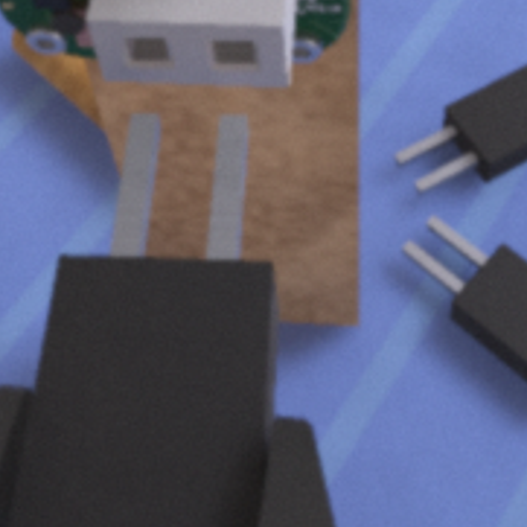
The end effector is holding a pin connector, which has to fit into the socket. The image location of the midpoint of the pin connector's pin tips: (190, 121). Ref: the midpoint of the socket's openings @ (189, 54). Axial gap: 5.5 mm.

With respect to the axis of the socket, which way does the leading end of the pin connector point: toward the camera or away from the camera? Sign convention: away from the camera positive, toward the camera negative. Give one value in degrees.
+1

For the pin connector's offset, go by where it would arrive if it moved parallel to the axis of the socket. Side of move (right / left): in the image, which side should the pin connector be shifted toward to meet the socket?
Left

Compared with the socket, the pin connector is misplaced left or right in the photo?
Right

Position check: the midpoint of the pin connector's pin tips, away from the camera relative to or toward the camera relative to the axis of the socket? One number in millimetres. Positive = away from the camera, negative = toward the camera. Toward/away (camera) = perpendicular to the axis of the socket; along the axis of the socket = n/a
+2

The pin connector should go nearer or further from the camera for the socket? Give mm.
Nearer, 2 mm.

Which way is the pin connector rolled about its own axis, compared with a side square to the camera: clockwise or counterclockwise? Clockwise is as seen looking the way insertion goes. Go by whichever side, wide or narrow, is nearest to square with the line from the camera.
counterclockwise
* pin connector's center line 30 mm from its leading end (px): (149, 476)
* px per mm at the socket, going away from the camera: 6.2
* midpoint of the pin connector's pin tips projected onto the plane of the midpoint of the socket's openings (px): (197, 71)
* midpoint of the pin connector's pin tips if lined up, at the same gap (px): (182, 105)
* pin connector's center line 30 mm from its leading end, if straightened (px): (139, 476)
